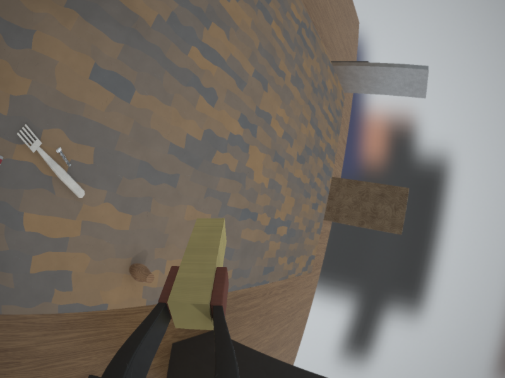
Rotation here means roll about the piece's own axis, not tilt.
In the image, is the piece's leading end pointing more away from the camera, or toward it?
away
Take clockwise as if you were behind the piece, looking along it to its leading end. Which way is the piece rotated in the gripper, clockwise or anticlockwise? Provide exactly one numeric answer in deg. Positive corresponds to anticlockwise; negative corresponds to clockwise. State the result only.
0
